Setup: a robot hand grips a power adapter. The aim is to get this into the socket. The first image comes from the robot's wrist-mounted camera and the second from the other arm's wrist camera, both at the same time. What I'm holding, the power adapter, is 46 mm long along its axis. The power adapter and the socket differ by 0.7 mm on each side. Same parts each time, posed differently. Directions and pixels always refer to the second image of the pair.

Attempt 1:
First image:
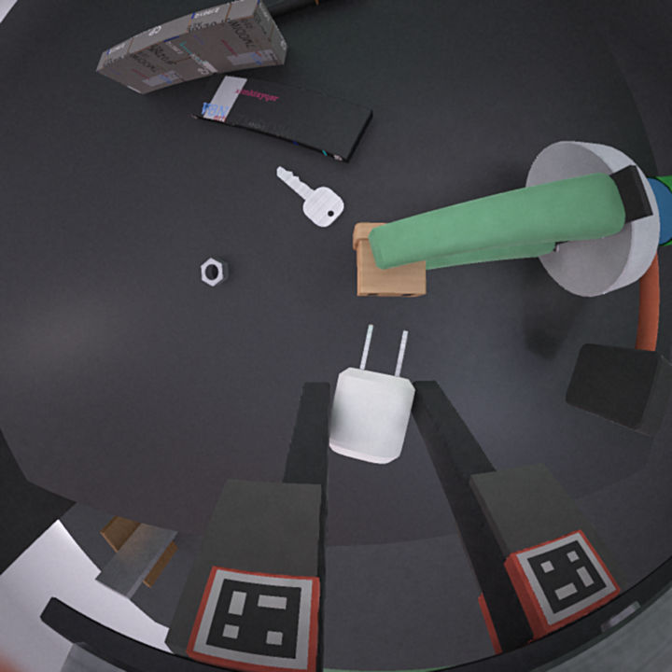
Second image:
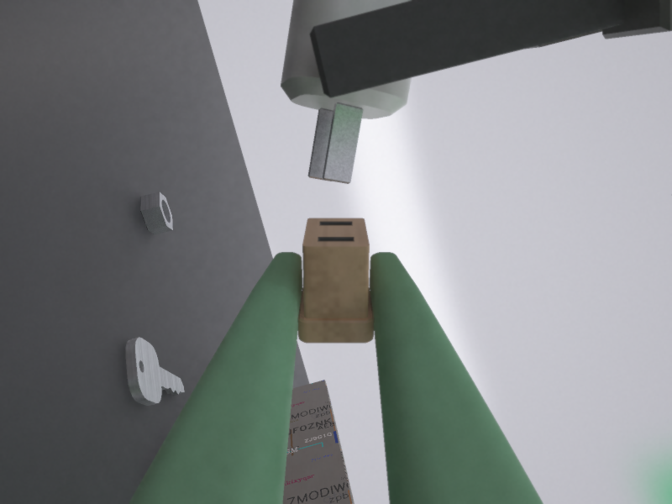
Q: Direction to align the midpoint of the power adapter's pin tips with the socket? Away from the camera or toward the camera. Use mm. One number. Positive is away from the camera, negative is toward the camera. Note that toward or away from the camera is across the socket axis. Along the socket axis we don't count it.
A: 0.0
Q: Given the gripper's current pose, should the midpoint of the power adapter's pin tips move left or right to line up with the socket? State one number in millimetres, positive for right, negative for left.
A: 1.9
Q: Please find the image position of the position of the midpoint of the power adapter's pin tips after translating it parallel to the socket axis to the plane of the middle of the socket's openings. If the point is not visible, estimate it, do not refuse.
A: [328, 230]
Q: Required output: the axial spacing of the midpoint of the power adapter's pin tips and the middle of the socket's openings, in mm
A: 12.4 mm

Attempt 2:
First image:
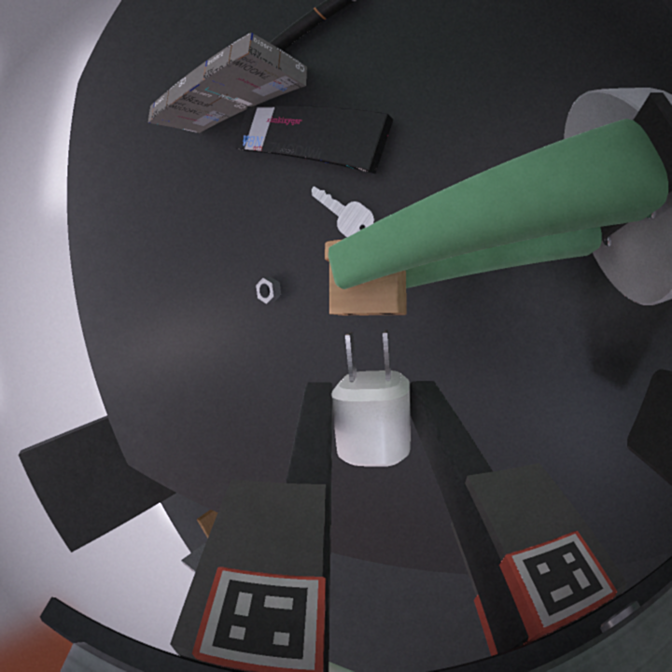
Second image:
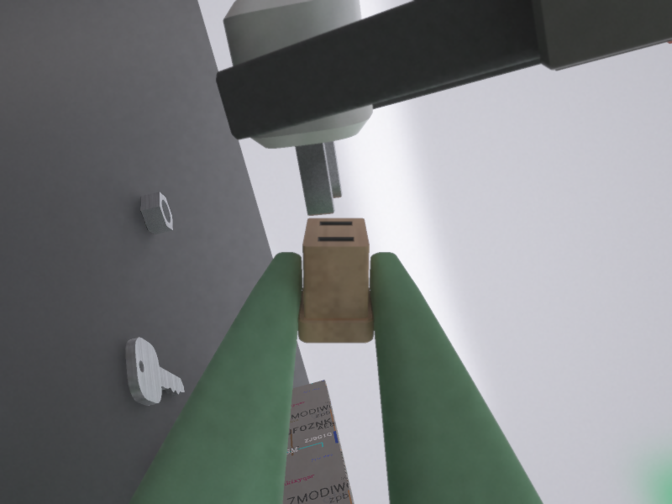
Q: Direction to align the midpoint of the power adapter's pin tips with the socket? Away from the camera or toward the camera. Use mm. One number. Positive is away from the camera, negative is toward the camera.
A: -1.4
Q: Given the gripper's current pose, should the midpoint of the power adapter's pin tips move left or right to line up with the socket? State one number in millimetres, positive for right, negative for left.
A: 2.4
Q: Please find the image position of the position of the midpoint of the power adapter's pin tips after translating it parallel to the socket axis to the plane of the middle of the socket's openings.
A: [326, 229]
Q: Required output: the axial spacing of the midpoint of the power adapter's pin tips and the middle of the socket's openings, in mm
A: 5.9 mm

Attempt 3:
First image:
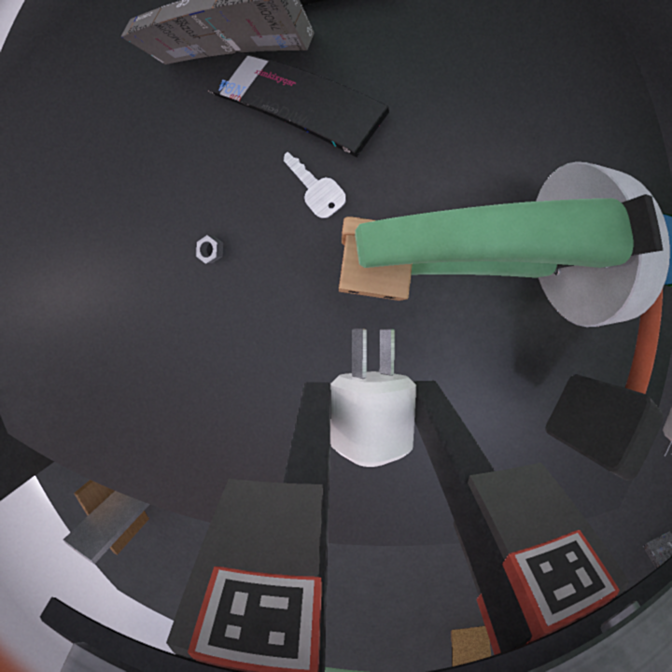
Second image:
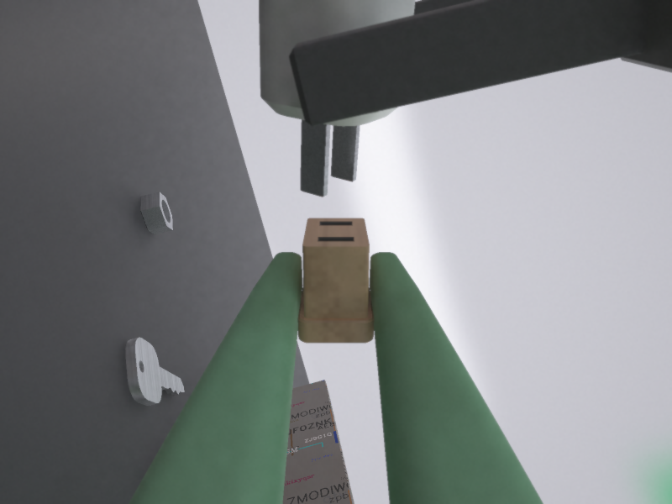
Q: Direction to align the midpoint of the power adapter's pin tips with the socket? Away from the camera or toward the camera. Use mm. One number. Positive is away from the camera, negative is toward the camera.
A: 2.5
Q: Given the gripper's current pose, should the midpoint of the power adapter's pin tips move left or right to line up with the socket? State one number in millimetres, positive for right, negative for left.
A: 1.6
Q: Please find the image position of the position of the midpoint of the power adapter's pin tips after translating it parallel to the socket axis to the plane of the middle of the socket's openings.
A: [329, 234]
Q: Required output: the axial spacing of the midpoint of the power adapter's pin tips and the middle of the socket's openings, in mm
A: 11.7 mm
